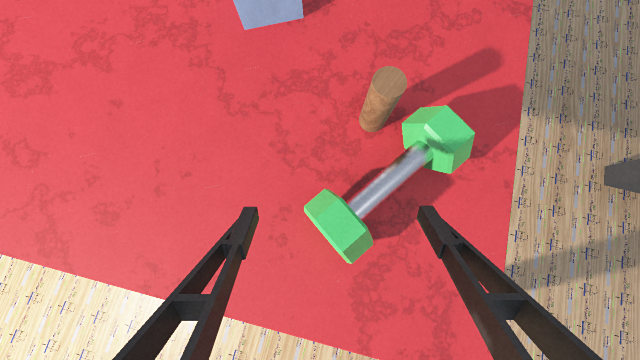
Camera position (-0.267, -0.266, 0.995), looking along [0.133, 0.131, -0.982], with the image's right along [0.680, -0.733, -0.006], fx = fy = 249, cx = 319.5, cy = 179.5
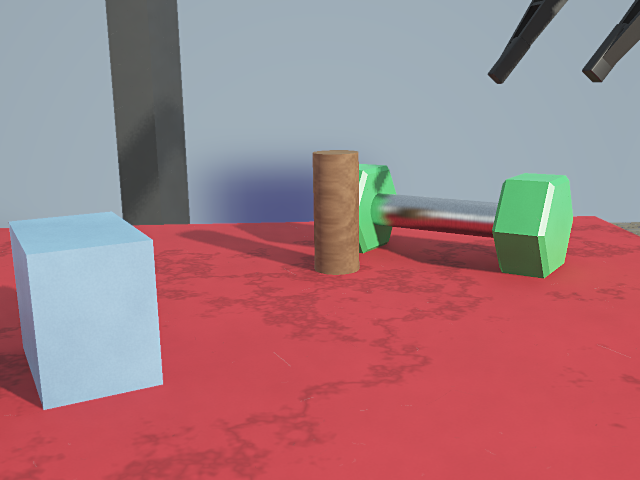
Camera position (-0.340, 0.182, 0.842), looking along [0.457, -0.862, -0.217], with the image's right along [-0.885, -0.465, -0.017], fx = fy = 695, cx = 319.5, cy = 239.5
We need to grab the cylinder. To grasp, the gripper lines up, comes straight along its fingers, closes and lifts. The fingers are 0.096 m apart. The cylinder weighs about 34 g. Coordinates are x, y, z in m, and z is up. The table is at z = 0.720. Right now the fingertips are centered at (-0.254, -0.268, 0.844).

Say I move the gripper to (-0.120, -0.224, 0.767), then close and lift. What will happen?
It's held firmly, and lifts cleanly.

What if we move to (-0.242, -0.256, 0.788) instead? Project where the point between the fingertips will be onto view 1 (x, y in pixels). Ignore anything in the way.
(332, 196)

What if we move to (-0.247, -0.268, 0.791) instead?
(339, 209)

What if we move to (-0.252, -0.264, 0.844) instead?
(335, 205)

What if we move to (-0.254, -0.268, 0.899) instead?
(347, 204)
